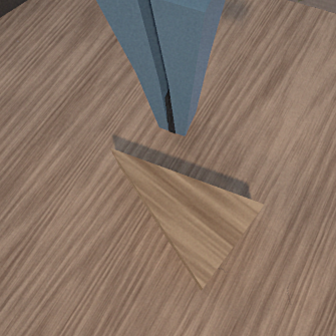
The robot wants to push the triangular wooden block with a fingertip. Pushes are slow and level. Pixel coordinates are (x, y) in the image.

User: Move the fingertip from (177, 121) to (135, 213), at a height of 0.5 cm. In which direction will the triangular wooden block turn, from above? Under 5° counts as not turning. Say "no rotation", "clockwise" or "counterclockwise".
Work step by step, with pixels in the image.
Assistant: In the image, it goes mostly down.
The center of mass is at (190, 216).
The push's line passes left of the center of mass.
Pushing down, left of the center of mass, turns it counterclockwise.
Answer: counterclockwise
